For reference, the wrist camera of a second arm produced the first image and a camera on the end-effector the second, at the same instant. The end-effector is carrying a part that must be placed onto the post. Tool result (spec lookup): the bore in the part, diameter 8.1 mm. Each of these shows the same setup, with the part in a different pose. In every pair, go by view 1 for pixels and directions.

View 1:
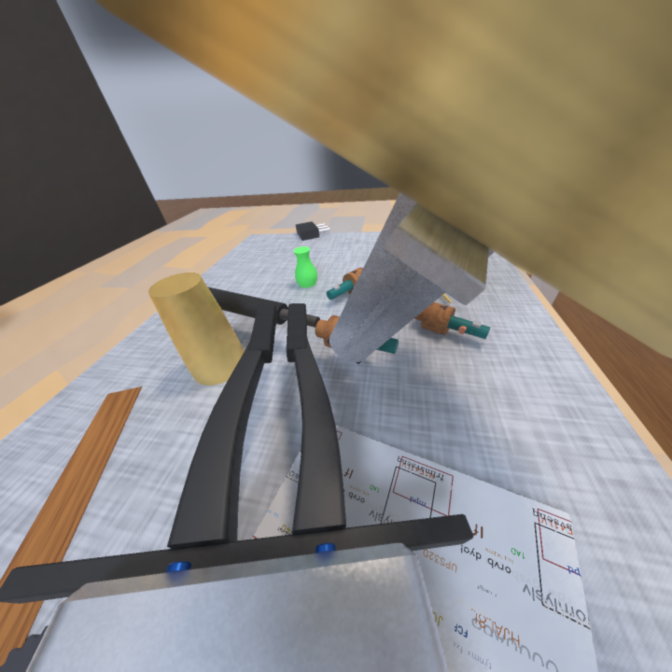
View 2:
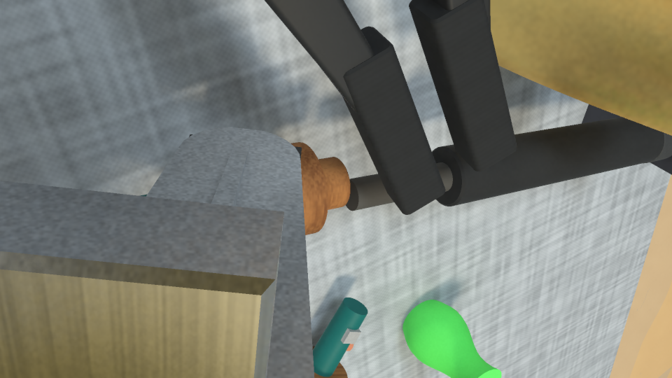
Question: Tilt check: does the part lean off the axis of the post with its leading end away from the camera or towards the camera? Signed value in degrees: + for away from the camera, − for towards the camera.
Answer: 0
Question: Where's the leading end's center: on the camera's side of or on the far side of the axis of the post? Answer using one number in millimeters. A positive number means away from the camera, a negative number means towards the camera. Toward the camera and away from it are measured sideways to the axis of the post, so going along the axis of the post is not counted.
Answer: -0.5
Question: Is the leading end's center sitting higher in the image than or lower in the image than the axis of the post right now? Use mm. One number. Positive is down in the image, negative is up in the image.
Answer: +3.5

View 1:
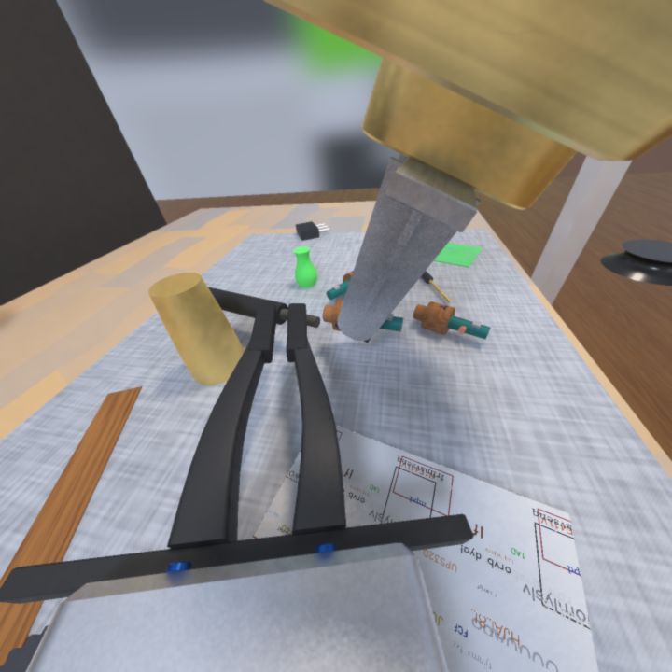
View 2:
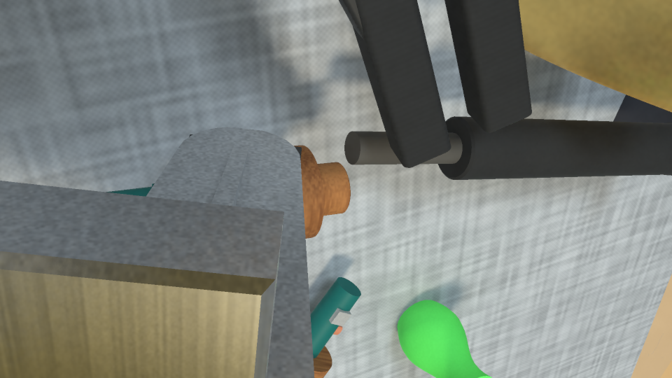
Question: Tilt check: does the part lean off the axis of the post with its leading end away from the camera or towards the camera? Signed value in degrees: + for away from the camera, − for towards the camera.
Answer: -4
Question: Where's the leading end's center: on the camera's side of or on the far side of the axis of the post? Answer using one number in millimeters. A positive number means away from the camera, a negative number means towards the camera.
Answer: +6.7
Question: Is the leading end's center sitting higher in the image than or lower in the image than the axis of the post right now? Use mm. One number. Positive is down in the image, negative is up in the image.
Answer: -7.1

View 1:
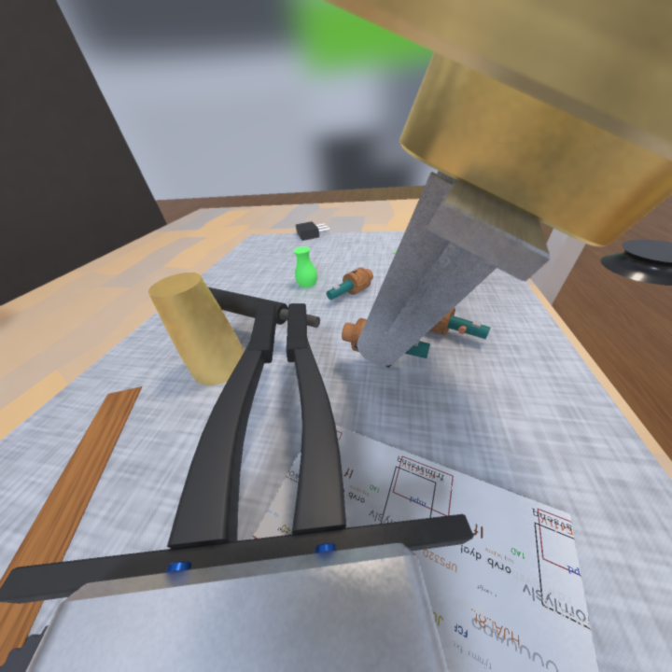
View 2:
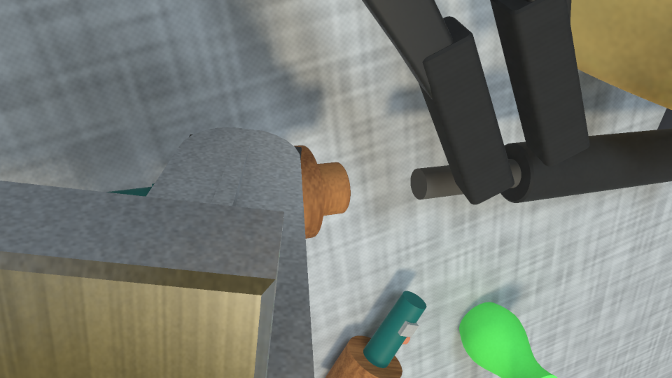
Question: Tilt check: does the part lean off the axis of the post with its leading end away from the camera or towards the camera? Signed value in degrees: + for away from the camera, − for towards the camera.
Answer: 0
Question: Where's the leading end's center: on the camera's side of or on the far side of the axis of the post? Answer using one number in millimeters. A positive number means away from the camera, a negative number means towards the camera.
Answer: +1.4
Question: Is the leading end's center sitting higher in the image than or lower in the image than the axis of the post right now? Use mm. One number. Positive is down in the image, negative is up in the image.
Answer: +1.6

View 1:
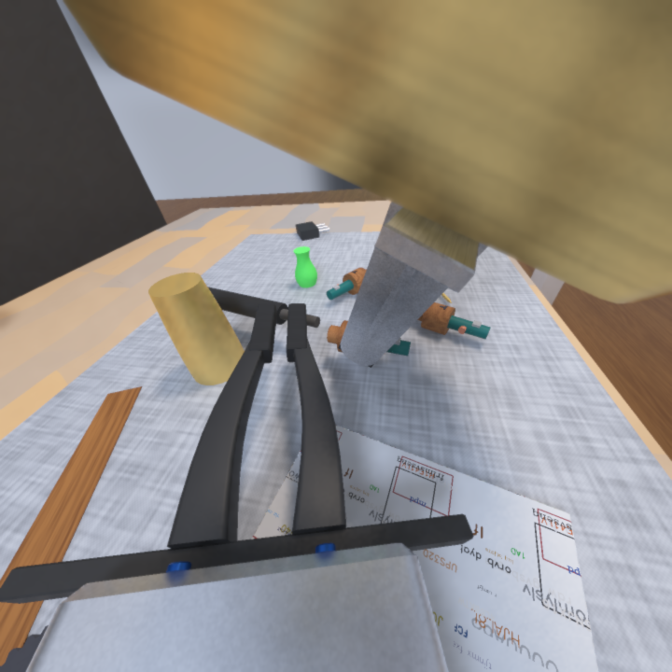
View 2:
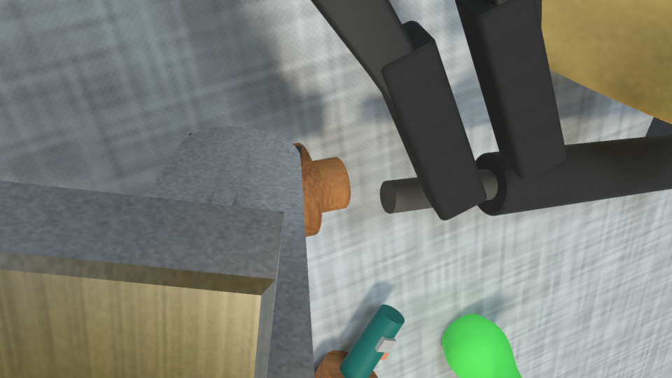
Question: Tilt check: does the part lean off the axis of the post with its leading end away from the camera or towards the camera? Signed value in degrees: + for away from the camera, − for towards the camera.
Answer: -6
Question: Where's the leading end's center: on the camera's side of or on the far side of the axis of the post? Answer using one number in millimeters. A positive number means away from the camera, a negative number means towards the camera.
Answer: +3.3
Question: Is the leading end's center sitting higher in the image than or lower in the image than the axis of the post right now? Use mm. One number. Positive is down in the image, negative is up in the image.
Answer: +5.3
